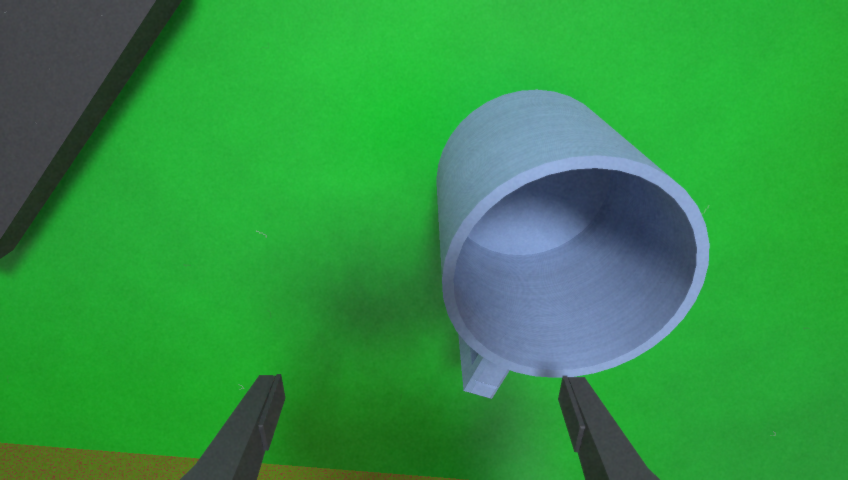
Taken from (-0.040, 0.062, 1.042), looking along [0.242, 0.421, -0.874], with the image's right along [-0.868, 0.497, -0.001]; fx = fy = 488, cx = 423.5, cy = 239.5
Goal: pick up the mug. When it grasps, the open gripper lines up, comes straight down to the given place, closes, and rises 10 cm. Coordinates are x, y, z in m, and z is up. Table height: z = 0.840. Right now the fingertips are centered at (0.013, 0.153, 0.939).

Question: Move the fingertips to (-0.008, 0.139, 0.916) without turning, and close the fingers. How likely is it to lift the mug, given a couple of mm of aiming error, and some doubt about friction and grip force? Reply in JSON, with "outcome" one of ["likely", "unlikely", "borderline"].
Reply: {"outcome": "borderline"}

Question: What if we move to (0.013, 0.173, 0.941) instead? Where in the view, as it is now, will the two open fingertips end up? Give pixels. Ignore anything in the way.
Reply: (322, 431) and (586, 432)

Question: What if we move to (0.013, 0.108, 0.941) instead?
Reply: (171, 275) and (492, 276)
